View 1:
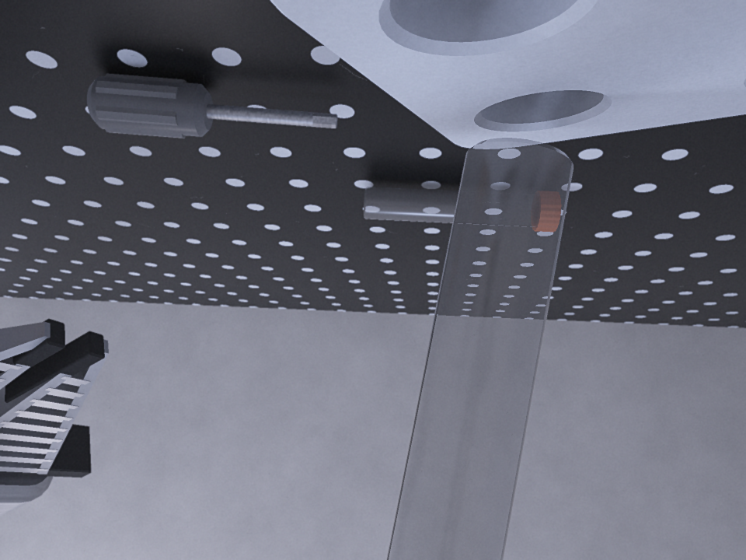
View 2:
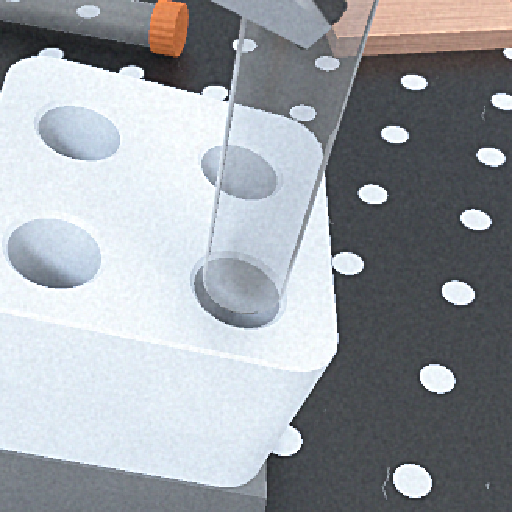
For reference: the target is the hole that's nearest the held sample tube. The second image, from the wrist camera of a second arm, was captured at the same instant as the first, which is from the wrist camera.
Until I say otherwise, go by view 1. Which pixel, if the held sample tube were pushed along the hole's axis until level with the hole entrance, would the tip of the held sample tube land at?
(517, 115)

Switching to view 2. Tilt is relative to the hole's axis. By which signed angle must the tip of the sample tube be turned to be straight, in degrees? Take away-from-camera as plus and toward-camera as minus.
-14°

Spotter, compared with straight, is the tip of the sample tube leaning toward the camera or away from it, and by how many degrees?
Away from the camera, 14°

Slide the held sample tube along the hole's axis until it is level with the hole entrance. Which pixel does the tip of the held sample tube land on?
(234, 300)

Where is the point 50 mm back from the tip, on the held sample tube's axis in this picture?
(281, 123)

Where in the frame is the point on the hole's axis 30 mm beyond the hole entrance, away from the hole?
(284, 192)

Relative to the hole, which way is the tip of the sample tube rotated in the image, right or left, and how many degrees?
Right, 6 degrees

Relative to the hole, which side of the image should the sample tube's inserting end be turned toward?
Left

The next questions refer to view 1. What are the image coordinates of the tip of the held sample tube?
(519, 156)

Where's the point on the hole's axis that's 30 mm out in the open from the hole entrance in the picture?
(549, 286)

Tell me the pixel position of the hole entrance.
(540, 113)

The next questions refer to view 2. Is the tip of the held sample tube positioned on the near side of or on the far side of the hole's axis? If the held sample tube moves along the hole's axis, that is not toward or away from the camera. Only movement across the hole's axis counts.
near side

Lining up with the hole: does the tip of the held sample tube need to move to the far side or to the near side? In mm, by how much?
far side, 3.9 mm

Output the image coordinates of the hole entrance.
(239, 288)

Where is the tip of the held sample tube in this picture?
(244, 279)

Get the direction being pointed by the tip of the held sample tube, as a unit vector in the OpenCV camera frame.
[-0.09, 0.50, 0.86]

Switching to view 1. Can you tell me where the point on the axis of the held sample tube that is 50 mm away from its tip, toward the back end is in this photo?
(465, 445)

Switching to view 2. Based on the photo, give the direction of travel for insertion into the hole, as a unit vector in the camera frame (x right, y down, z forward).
[-0.28, 0.63, 0.73]
